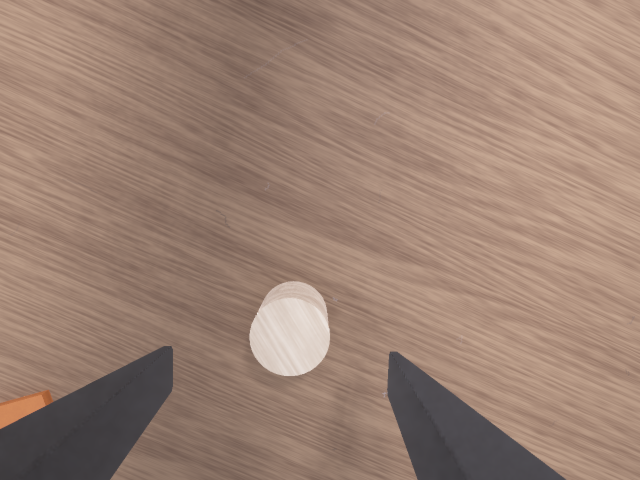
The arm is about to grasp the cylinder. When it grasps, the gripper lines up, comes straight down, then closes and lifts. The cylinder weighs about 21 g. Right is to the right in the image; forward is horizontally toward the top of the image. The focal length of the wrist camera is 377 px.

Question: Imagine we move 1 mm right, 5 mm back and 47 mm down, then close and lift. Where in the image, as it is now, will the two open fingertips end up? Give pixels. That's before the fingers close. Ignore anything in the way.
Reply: (210, 336) and (371, 340)

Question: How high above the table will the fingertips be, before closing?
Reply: 13 mm

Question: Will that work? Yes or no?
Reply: Yes

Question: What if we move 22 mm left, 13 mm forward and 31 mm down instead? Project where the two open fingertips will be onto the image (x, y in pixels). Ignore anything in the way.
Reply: (148, 309) and (326, 314)

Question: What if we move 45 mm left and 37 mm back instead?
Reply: (56, 462) and (268, 466)
